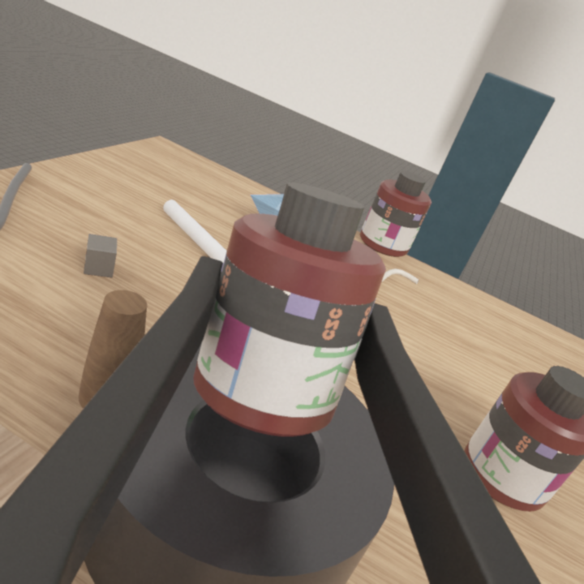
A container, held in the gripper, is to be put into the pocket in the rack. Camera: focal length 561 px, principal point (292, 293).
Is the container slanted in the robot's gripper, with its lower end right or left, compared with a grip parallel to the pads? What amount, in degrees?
1° right

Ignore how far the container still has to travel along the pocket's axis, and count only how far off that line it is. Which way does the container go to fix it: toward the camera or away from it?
Away from the camera, 6.0 mm.

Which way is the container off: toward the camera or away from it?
Toward the camera, 6.0 mm.

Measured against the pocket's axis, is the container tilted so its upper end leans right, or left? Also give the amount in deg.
3° left

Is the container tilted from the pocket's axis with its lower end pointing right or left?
right

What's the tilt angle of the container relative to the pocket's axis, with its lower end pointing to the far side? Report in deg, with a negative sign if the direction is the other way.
-12

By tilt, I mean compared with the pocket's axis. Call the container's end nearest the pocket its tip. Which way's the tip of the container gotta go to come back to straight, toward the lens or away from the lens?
Away

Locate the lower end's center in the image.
(263, 396)

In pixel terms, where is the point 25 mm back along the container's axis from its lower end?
(286, 321)

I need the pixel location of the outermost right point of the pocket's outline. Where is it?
(320, 465)

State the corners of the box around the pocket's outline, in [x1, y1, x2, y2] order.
[190, 392, 321, 498]

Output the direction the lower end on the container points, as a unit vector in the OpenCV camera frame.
[-0.28, 0.91, 0.30]

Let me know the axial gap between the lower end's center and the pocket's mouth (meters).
0.0234

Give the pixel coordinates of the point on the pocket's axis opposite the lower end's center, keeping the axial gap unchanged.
(277, 388)

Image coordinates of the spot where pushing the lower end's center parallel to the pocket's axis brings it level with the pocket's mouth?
(242, 449)

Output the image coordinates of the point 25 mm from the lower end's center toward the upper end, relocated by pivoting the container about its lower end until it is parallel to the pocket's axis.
(288, 331)
